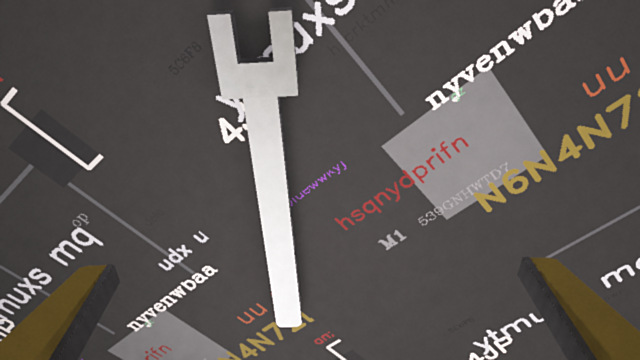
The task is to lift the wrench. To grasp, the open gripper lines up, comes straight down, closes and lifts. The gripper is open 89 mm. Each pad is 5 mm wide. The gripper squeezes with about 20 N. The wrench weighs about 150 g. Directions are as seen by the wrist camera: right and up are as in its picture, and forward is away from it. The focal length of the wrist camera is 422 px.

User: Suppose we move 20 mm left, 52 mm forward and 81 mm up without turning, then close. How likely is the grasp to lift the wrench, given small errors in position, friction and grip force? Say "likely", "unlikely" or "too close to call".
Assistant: unlikely

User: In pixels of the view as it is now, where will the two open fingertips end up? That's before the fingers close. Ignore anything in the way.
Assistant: [132, 3] and [389, 0]

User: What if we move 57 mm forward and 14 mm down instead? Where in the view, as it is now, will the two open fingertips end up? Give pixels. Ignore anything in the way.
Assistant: [194, 276] and [444, 272]

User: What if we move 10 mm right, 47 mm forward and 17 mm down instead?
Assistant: [215, 292] and [483, 287]

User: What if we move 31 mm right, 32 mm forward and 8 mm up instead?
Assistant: [274, 223] and [574, 218]

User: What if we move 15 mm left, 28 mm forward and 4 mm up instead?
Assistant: [113, 237] and [421, 231]
